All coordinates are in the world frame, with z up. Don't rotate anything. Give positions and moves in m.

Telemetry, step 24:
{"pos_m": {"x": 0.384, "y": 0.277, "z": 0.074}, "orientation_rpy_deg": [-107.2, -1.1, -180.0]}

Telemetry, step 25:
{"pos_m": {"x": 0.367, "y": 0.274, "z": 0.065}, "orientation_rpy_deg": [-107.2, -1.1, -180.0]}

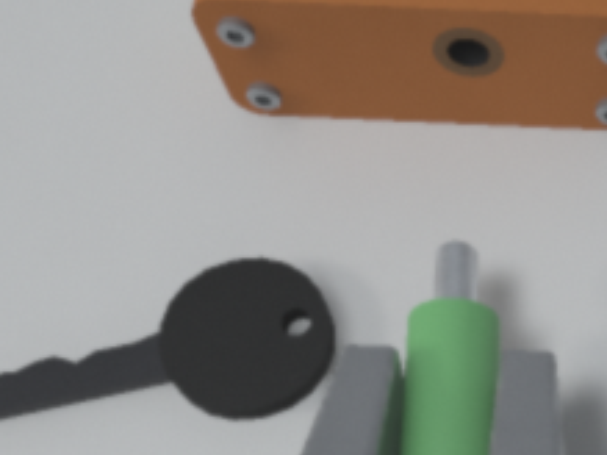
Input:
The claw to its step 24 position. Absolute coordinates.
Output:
{"x": 0.384, "y": 0.277, "z": 0.074}
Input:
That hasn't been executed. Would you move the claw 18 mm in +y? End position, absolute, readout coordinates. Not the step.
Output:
{"x": 0.367, "y": 0.292, "z": 0.065}
